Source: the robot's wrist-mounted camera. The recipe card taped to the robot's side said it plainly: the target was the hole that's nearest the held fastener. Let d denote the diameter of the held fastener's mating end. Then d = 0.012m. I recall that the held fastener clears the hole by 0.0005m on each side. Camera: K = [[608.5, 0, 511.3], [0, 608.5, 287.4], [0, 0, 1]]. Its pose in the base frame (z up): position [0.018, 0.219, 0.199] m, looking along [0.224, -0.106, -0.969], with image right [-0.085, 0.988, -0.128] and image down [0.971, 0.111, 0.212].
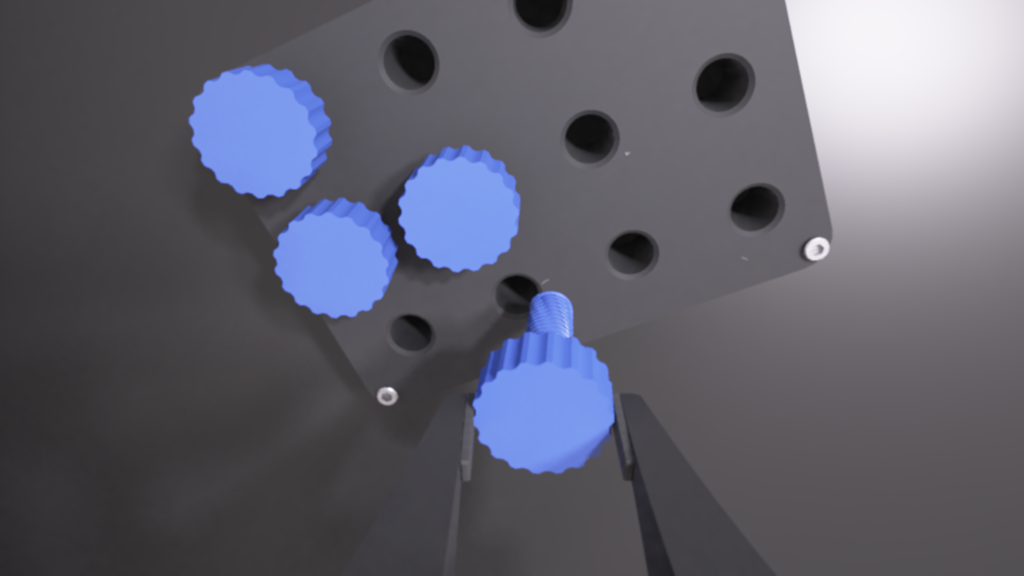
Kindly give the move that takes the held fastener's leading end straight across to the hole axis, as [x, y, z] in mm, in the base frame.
[4.0, -9.2, 0.1]
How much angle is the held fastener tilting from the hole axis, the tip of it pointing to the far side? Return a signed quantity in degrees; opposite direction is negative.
-1
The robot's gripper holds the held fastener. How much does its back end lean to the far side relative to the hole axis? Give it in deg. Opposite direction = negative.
1
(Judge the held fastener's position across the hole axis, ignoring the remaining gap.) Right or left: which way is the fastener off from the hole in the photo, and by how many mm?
Right, 9.5 mm
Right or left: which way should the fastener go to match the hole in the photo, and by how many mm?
Left, 9.5 mm
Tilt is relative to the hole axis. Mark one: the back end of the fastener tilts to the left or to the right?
left
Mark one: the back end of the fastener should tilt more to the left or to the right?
right
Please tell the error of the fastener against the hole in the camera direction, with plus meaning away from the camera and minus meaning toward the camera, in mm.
-3.2 mm
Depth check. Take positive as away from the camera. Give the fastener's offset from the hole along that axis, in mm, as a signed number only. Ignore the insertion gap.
-3.2
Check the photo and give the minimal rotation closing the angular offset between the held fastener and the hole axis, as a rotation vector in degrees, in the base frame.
[-4, -2, 1]
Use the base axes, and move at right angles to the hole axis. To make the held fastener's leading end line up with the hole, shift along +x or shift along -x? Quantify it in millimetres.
+x, 4.0 mm
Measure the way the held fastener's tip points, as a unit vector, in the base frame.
[-0.26, -0.05, -0.96]
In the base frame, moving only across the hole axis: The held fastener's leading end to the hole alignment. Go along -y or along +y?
-y
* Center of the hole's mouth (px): (516, 296)
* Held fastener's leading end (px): (550, 309)
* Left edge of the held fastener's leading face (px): (529, 309)
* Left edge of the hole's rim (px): (494, 296)
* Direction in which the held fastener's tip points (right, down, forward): [0.10, -0.46, 0.88]
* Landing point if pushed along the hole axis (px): (549, 286)
